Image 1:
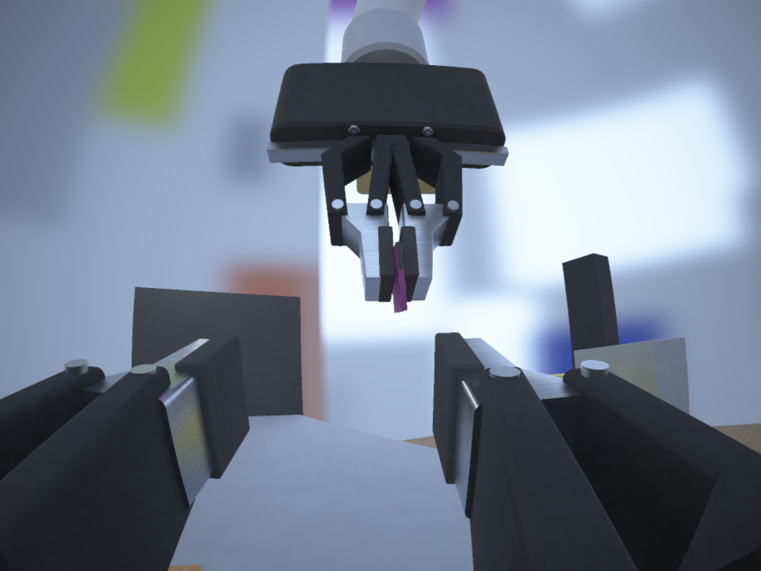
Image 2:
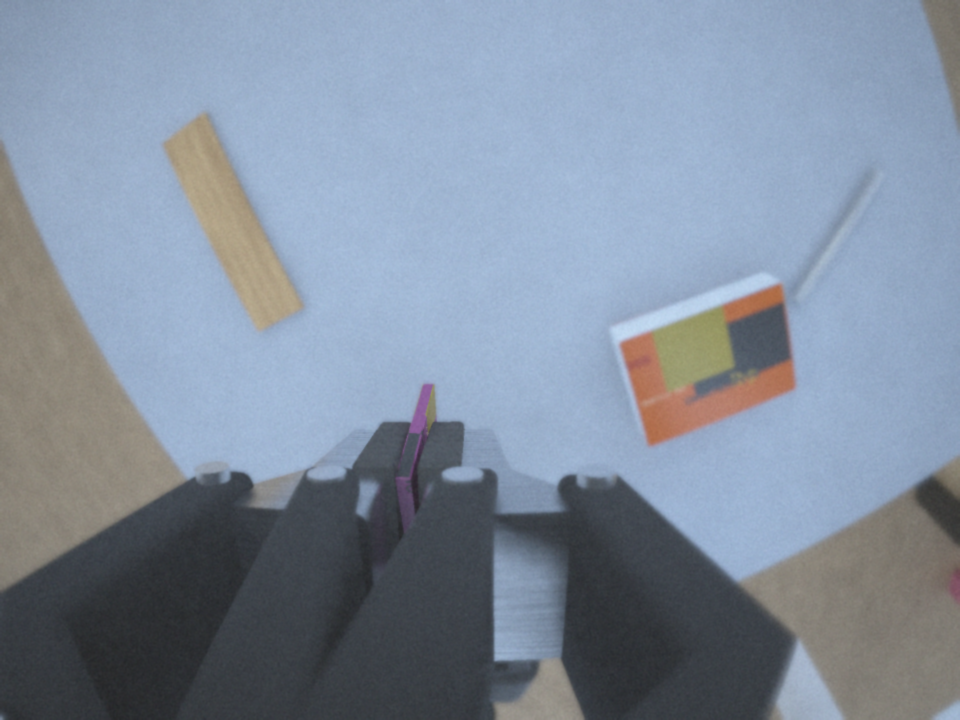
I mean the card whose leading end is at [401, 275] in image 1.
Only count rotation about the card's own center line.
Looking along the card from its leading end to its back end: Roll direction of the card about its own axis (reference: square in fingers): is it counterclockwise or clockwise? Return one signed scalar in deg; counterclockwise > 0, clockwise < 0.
4.0
